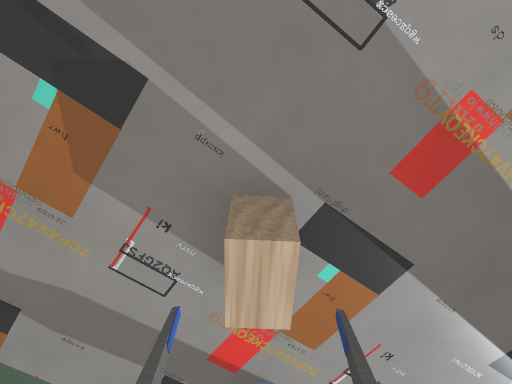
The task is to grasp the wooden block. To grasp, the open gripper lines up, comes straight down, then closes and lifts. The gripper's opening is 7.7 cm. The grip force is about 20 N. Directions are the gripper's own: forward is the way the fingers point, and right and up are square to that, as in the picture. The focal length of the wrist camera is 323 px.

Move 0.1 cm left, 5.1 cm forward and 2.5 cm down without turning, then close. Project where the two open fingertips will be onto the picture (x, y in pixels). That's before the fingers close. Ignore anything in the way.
(200, 280) and (315, 282)

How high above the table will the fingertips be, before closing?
2.2 cm

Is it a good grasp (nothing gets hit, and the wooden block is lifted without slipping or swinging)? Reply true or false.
true

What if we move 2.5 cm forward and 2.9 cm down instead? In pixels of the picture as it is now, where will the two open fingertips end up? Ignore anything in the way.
(194, 314) and (321, 316)

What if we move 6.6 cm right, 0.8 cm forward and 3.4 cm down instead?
(307, 346) and (445, 348)

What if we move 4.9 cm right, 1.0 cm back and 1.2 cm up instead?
(281, 307) and (453, 310)
